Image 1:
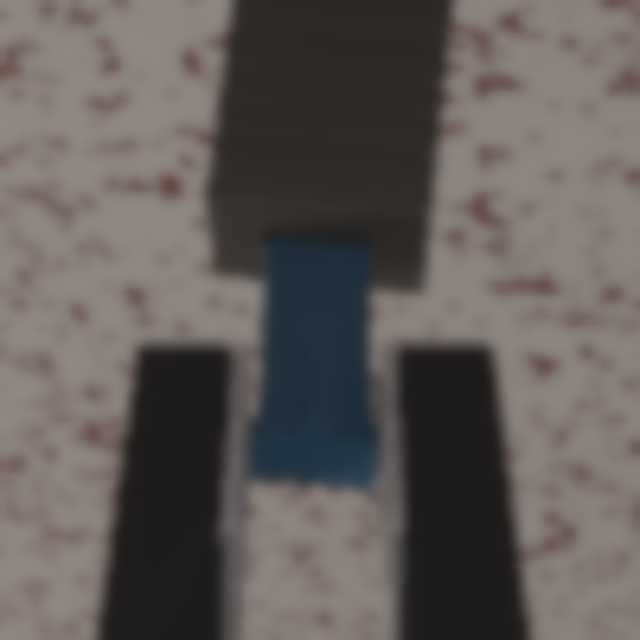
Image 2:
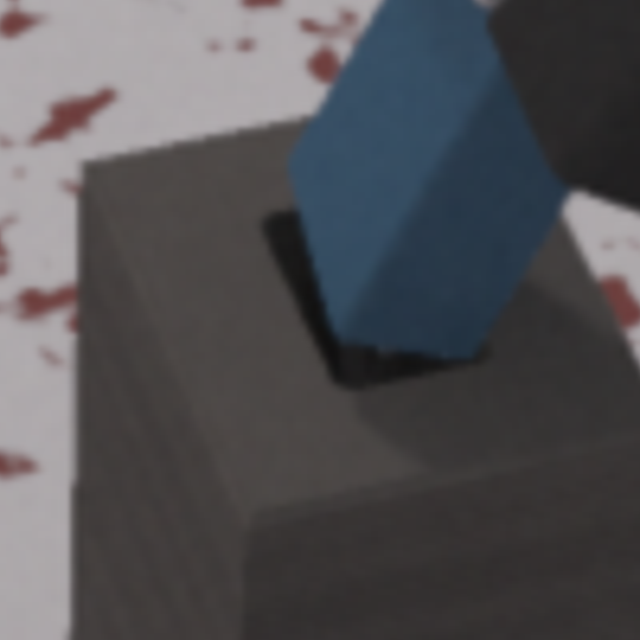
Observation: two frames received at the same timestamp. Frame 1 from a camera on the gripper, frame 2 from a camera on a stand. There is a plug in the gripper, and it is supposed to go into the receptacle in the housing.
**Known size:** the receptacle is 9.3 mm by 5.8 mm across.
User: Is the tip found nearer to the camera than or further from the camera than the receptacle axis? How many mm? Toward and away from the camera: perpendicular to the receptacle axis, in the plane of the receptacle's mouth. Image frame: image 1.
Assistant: 0.0 mm
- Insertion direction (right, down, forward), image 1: [0.14, -0.93, 0.35]
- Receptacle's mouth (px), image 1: [317, 249]
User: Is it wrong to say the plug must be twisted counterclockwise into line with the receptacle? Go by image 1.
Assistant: No
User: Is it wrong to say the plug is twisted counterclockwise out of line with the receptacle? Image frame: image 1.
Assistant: Yes
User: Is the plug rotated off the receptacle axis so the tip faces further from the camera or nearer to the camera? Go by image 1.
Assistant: Further
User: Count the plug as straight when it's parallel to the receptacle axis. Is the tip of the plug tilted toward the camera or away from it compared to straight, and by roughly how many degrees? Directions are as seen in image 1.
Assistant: Away from the camera, 22°
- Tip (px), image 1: [316, 262]
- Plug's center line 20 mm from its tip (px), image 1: [313, 431]
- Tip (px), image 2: [376, 263]
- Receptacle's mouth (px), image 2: [374, 287]
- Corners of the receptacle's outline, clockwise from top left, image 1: [263, 230], [371, 239], [370, 268], [265, 259]
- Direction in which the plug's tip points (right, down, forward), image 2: [-0.46, 0.73, 0.51]
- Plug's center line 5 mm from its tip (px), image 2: [435, 164]
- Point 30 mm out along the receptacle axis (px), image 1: [278, 576]
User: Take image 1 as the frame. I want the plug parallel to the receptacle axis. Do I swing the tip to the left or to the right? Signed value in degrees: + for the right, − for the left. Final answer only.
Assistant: 4
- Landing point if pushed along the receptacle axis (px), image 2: [375, 288]
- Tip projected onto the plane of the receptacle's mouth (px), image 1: [317, 249]
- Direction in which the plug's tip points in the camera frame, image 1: [0.07, -0.74, 0.67]
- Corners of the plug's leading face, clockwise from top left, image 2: [279, 160], [419, 183], [474, 367], [332, 346]
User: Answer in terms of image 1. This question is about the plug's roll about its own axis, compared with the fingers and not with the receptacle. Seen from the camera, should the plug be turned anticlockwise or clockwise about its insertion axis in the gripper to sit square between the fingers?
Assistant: Anticlockwise
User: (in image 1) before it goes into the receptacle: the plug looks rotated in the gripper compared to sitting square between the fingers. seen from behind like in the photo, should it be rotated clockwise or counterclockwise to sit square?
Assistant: counterclockwise
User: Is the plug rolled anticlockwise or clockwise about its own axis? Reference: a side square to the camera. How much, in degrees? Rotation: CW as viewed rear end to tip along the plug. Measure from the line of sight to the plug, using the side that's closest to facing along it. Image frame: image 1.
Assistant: Unclear from this view: probably between 30 degrees clockwise and 1 degree clockwise. I'd look again from closer, or from another side.
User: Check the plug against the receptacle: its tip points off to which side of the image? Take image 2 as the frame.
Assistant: Left
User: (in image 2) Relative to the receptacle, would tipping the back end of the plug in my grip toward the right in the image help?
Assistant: No
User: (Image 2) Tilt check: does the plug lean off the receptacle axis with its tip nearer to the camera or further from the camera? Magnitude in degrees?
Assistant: Nearer, 3 degrees
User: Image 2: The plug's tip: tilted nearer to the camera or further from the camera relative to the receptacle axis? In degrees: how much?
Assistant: Nearer, 3 degrees
